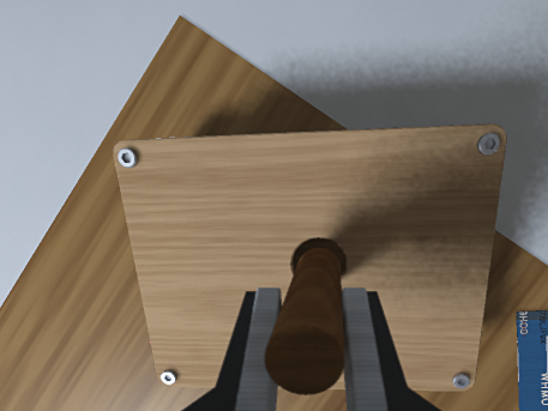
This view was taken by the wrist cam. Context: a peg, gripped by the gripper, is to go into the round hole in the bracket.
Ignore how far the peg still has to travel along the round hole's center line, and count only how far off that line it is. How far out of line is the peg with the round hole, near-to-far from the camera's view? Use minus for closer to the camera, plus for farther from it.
+1 mm
